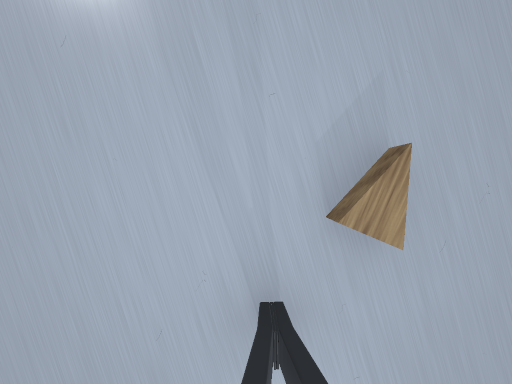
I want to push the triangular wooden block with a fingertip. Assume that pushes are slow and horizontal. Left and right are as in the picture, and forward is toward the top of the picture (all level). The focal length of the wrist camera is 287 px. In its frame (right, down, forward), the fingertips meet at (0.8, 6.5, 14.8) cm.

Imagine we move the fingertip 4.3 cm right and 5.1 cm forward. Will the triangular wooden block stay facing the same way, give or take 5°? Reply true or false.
true

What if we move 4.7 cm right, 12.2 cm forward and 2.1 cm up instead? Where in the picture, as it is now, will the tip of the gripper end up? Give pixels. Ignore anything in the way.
(386, 60)
